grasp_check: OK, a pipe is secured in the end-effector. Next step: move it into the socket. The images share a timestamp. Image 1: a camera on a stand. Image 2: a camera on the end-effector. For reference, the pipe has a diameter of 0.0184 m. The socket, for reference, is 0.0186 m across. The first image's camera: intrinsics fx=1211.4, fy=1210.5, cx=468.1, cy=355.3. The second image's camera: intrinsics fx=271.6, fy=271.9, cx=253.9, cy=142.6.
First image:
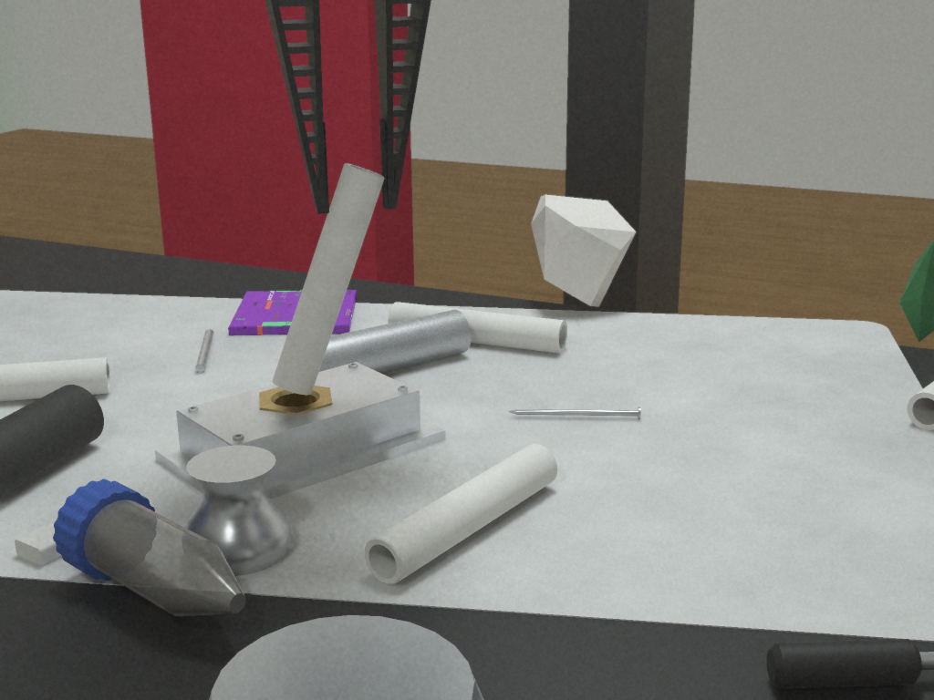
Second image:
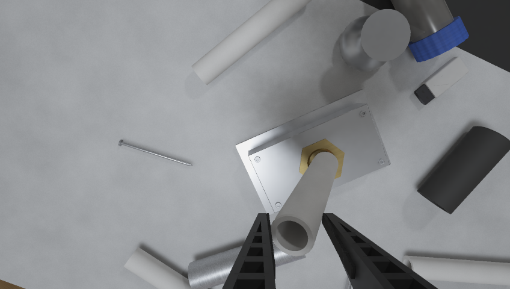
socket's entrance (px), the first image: [295, 397]
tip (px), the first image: [292, 386]
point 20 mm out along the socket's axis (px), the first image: [292, 355]
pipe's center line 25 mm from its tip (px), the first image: [309, 334]
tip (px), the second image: [325, 163]
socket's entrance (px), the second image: [321, 162]
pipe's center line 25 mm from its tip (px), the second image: [320, 174]
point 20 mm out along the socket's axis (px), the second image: [329, 169]
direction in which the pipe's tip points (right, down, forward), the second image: [0.37, -0.21, 0.90]
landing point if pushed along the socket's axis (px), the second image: [323, 162]
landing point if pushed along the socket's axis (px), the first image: [292, 398]

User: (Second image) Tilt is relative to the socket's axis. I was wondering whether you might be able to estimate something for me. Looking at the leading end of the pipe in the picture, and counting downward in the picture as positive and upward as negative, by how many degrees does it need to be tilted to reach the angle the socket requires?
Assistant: +3°

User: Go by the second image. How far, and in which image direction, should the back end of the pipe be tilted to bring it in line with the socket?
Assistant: 22° to the right

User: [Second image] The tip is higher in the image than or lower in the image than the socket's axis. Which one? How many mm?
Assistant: 0.5 mm higher

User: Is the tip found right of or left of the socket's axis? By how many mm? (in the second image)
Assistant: 1.3 mm right

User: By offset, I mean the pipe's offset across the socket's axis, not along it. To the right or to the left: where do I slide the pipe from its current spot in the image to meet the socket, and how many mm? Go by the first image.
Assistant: To the right, 1.2 mm

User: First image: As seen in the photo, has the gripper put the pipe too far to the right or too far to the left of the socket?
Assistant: It has put it too far to the left.
